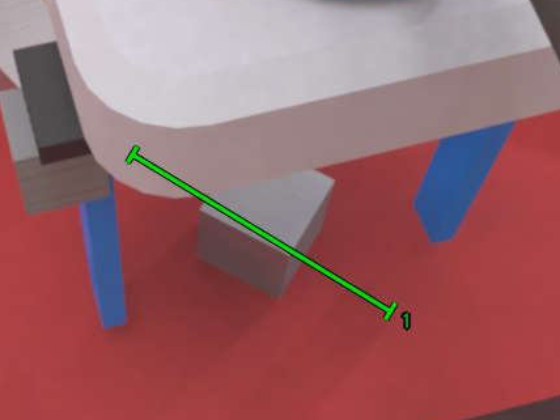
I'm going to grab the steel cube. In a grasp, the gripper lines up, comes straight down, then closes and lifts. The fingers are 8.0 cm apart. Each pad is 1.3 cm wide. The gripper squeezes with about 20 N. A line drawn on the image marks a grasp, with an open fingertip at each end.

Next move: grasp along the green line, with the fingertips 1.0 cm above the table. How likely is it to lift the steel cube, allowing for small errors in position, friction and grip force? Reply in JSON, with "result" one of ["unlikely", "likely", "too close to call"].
{"result": "likely"}
